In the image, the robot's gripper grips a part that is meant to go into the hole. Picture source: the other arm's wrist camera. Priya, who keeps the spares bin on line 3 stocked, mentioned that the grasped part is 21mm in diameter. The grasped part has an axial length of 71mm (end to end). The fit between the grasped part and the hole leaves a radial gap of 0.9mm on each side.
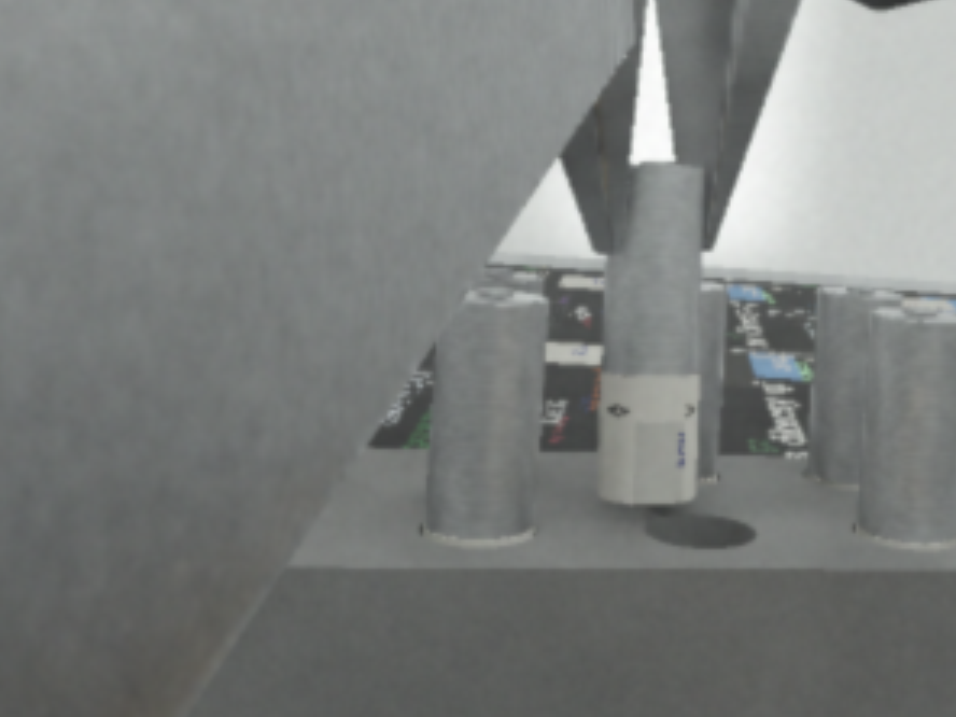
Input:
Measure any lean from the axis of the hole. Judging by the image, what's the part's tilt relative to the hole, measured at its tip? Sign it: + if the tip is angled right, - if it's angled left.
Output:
2°
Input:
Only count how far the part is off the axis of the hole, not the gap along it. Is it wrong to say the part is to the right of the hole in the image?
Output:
Yes
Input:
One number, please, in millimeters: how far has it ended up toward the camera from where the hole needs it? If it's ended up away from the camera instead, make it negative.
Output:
-14.5 mm
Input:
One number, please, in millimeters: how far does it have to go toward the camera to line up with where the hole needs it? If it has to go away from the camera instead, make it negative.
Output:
+14.5 mm
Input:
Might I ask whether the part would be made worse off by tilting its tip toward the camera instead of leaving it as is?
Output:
Yes
